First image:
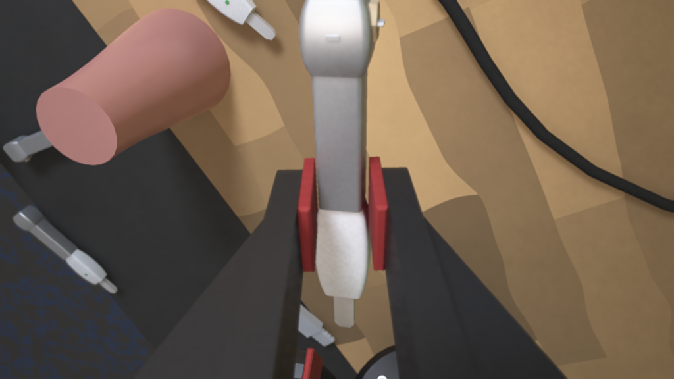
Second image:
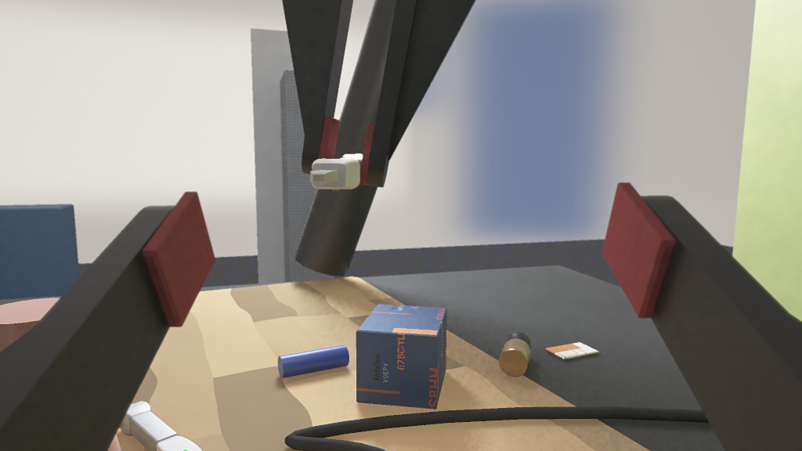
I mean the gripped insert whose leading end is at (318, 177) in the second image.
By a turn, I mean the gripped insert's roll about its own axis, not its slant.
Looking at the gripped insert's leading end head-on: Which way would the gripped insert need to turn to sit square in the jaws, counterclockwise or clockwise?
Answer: clockwise
